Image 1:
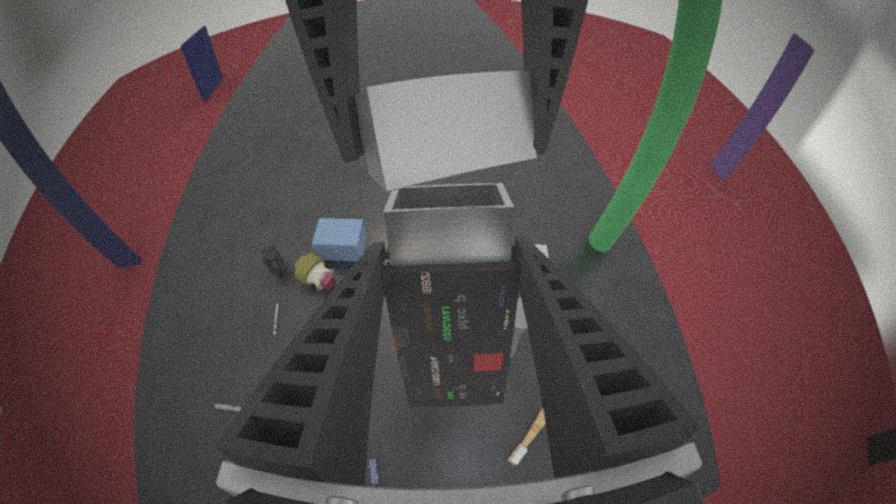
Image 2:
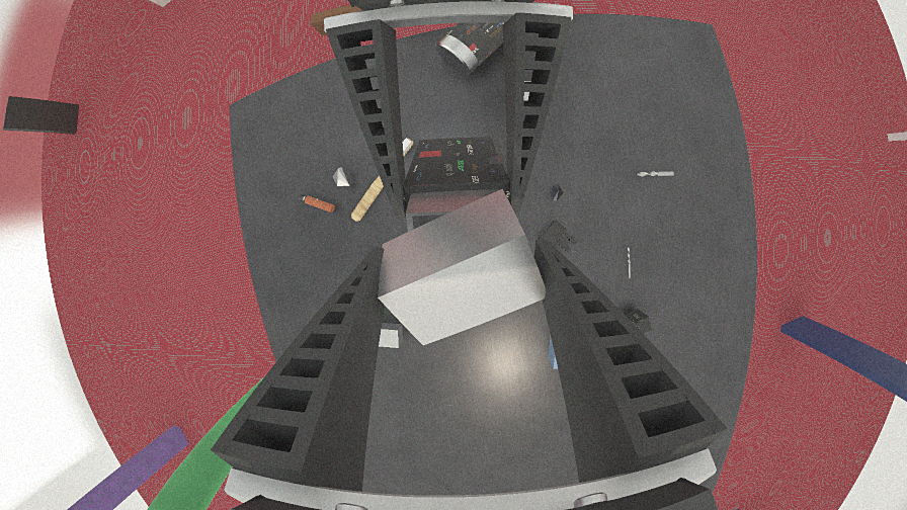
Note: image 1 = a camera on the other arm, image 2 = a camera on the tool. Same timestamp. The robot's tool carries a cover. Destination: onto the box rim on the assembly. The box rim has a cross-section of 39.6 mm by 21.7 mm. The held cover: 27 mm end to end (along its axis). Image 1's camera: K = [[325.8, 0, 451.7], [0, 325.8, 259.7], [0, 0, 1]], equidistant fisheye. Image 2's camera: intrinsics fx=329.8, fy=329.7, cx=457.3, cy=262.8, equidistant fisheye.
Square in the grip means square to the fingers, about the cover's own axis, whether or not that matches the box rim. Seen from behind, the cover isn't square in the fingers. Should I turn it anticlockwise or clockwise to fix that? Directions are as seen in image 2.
clockwise
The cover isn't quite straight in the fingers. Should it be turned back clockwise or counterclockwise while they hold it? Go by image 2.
It should be turned back clockwise, 22 degrees.
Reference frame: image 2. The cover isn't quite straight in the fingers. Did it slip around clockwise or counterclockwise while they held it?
It slipped around counterclockwise, 22 degrees.
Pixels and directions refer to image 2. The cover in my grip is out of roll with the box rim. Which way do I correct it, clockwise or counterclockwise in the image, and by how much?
Clockwise, by 22°.
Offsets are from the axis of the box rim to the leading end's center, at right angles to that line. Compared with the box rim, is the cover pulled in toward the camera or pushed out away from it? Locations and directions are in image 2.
Pulled in
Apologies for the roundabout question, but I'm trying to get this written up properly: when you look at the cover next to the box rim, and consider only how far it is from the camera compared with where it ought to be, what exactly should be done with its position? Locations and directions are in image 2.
Move it farther from the camera
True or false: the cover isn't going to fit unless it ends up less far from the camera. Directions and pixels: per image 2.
False
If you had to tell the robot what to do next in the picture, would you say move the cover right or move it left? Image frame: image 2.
I'd say move it right.
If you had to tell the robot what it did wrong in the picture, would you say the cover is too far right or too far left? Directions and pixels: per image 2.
I'd say it's too far left.
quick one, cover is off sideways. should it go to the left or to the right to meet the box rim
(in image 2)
to the right
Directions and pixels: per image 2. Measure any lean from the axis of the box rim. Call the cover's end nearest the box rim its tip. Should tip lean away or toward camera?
away
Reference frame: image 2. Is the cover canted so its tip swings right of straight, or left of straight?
Left
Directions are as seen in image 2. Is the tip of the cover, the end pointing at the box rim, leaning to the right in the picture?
No
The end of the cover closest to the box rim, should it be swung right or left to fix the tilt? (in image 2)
It should be swung right.
